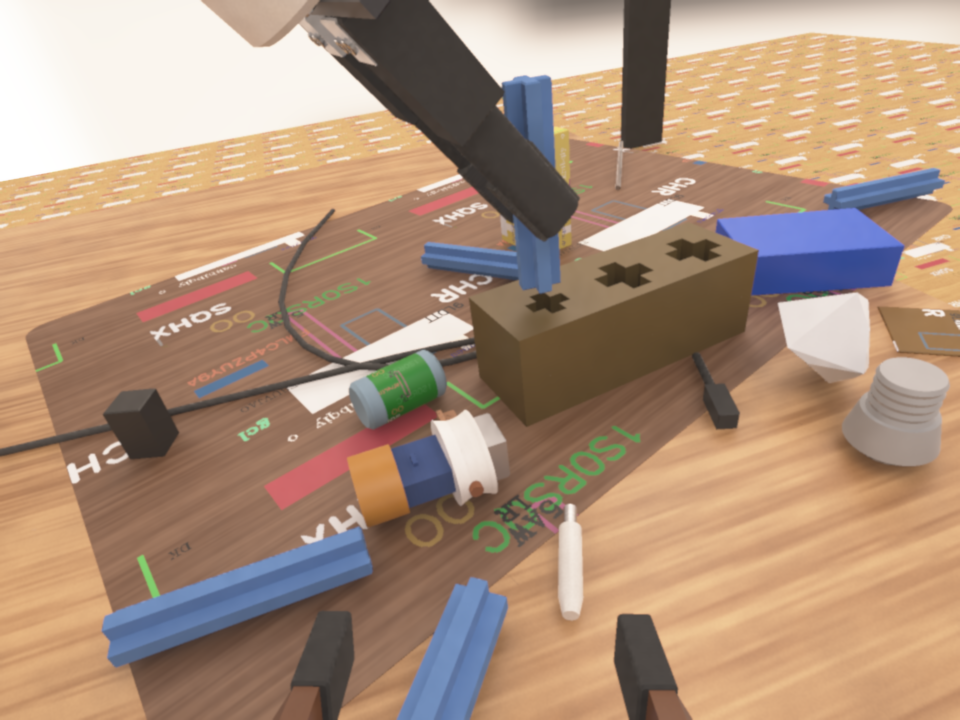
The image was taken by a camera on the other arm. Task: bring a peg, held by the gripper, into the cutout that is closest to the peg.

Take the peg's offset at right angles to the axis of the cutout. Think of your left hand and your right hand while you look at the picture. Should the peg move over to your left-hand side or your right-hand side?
It should move over to the right-hand side.
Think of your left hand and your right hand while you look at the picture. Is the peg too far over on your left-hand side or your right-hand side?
It's too far over on the left-hand side.
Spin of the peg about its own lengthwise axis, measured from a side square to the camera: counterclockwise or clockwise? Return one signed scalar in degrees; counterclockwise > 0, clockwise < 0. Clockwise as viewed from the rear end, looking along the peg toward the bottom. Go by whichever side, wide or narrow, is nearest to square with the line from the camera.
15
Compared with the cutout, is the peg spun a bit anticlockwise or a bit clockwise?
clockwise
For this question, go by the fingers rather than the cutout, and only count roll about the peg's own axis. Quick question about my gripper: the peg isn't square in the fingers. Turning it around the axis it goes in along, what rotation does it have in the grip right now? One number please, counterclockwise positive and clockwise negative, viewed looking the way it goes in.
-15°
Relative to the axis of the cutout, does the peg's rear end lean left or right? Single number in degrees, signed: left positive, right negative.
1
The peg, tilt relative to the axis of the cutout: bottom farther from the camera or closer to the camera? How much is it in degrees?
0 degrees
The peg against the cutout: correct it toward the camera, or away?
toward the camera
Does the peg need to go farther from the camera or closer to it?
Closer to the camera, by 1.5 mm.
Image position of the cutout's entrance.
(547, 302)
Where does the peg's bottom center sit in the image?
(539, 284)
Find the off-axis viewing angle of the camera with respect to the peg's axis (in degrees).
62 degrees
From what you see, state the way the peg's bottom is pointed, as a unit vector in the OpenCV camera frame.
[0.12, 0.82, 0.56]
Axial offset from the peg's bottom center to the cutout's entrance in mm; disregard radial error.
9.3 mm
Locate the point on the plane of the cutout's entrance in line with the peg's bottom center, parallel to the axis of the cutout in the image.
(540, 301)
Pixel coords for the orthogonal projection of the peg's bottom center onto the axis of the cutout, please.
(546, 285)
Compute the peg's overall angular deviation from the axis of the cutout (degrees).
1 degree
